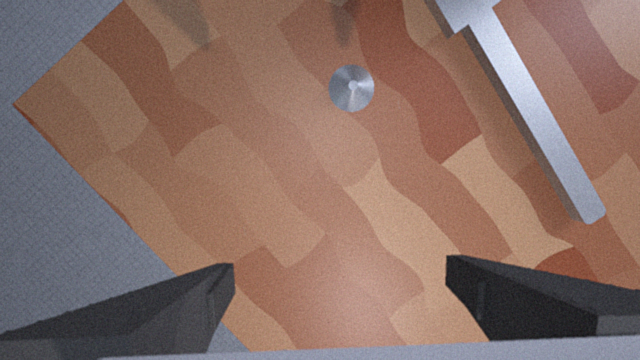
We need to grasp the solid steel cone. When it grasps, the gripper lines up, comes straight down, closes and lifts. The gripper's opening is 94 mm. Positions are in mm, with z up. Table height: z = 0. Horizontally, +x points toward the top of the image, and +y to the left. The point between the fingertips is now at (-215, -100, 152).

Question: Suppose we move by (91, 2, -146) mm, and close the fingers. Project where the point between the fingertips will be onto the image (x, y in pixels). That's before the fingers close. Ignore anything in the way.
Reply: (324, 109)

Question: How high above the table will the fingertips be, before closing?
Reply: 7 mm

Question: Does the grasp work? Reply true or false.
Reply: false

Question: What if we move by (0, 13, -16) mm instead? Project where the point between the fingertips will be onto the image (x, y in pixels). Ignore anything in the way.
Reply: (311, 258)

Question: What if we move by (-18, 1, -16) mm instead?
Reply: (336, 291)
